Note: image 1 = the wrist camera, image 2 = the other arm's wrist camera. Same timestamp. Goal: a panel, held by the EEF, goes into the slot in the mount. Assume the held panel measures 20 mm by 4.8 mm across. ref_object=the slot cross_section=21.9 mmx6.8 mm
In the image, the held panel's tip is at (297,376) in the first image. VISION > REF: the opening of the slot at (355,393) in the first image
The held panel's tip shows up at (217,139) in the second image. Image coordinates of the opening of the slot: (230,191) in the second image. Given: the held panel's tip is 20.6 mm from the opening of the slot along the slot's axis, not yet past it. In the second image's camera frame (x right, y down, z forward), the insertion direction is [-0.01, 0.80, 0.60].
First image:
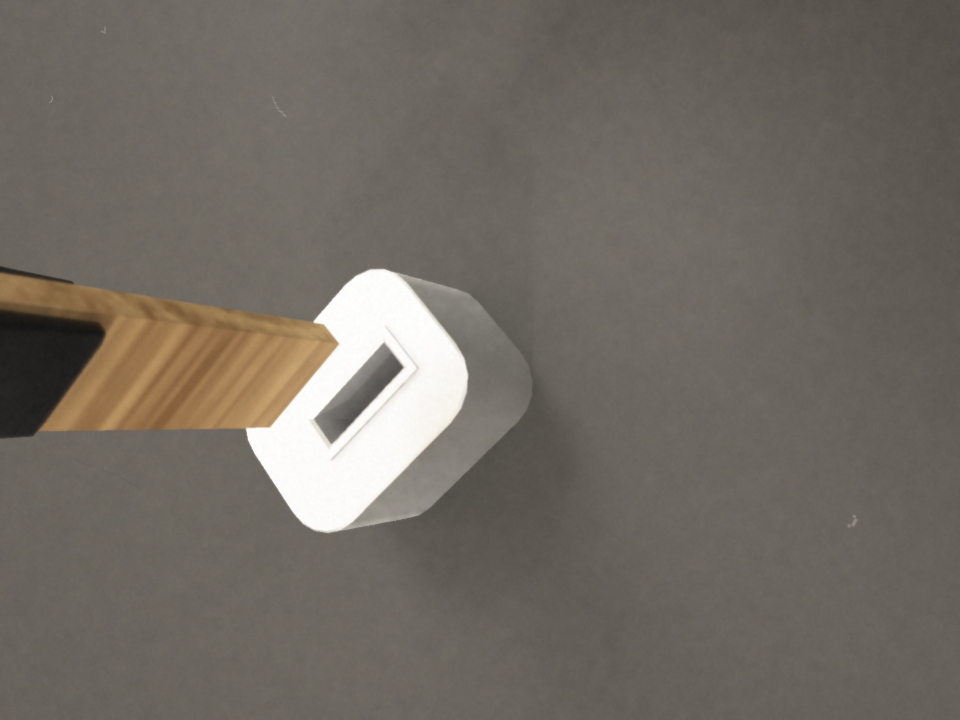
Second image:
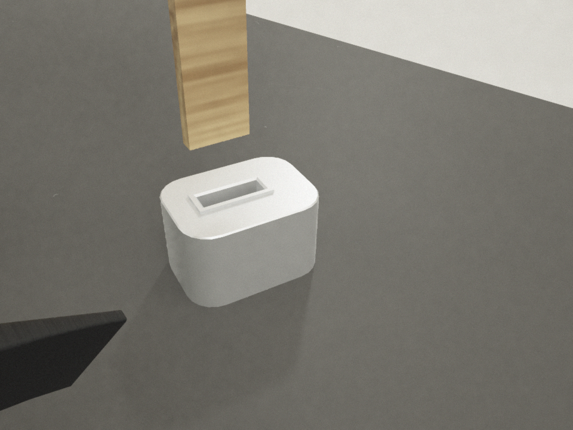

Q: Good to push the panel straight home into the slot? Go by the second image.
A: Not yet. Roll the panel 2° clockwise, as seen from its tail end. Move the panel 3.4 mm right and 1.3 mm away from the camera. Then push it straight in.
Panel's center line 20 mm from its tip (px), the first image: (210,370)
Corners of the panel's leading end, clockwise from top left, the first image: (324,323), (341,344), (270,428), (256,407)
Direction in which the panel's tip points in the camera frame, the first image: [0.46, 0.06, 0.89]
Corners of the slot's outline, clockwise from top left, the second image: (195,195), (256,178), (265,187), (204,206)
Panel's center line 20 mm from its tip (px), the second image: (212,77)
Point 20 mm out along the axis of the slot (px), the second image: (228,138)
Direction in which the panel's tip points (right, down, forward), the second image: [-0.01, 0.80, 0.60]
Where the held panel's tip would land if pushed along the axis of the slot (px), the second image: (220,194)
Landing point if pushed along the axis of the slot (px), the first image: (367,381)
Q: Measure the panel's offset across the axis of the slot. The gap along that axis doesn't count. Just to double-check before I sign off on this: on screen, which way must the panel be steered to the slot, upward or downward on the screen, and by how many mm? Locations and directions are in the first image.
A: Downward, 2.5 mm
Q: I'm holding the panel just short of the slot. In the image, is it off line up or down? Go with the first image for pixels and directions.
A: up
